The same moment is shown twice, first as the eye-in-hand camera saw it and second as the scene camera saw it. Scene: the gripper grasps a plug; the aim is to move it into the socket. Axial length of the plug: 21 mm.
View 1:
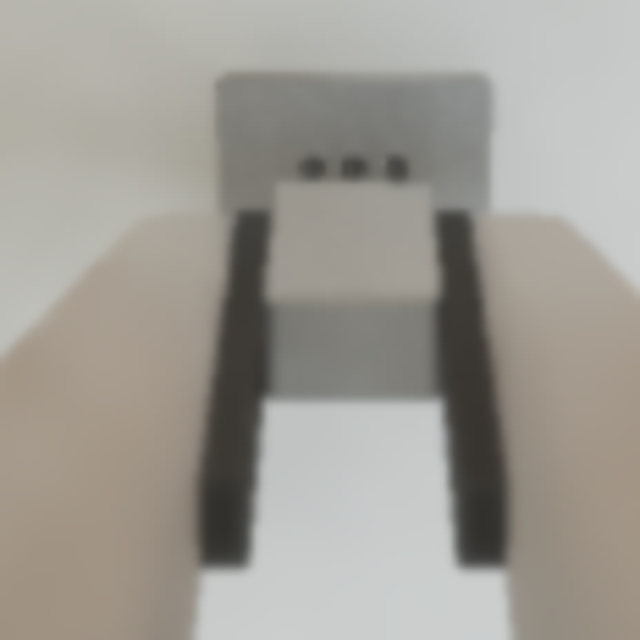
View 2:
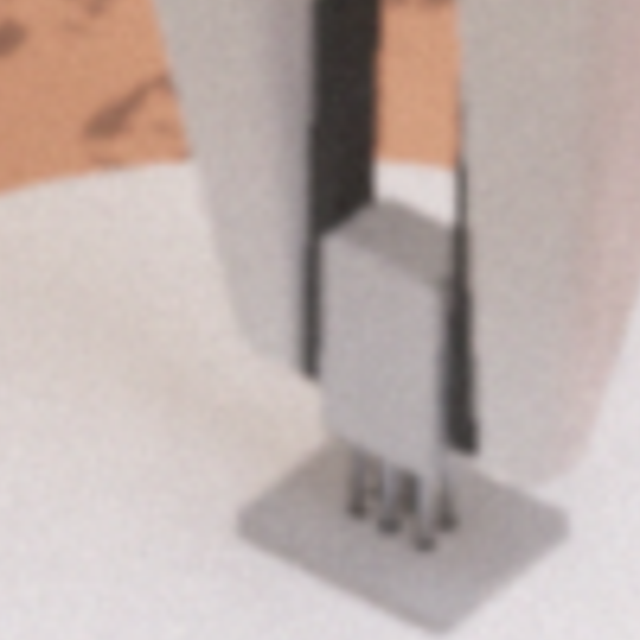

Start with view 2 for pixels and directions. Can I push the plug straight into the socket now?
Yes. It's lined up and straight, so slide it straight in.
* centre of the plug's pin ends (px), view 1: [353, 188]
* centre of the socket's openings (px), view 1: [354, 187]
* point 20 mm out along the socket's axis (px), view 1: [354, 340]
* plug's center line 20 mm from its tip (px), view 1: [352, 341]
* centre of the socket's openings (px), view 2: [402, 516]
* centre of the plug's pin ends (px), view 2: [402, 514]
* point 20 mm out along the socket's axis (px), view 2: [412, 256]
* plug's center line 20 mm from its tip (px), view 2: [411, 253]
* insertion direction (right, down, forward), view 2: [-0.01, 0.85, 0.52]
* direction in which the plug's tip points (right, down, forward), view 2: [-0.01, 0.85, 0.52]
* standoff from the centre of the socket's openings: 0.2 mm
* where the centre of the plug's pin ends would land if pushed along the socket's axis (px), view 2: [402, 516]
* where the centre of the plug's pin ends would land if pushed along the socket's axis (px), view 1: [353, 187]
